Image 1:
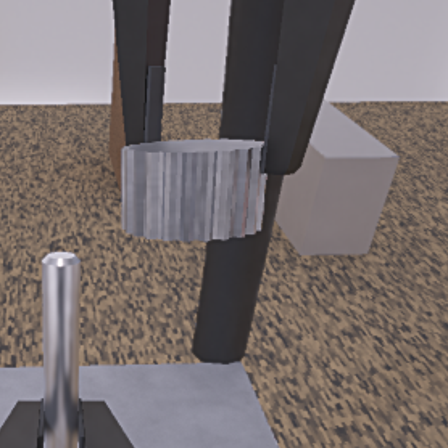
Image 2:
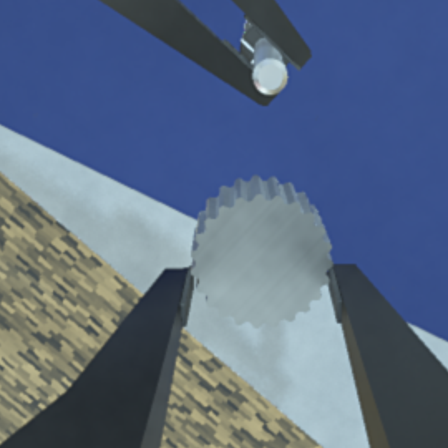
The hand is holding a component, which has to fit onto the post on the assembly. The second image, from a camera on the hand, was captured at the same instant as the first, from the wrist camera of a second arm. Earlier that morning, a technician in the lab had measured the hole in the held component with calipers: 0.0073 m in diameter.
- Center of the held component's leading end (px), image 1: [190, 226]
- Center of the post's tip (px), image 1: [61, 255]
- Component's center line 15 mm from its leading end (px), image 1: [194, 149]
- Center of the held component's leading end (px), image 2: [259, 238]
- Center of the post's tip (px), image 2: [270, 77]
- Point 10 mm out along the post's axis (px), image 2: [271, 83]
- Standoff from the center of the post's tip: 0.8 mm
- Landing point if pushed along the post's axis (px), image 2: [258, 237]
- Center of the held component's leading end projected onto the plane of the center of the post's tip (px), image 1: [190, 230]
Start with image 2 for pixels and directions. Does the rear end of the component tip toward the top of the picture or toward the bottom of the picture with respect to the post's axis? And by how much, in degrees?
Up, 1°
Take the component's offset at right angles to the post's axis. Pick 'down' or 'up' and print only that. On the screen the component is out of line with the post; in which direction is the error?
down
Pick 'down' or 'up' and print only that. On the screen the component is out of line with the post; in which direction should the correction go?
up
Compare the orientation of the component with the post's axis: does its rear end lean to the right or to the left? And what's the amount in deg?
Right, 2°
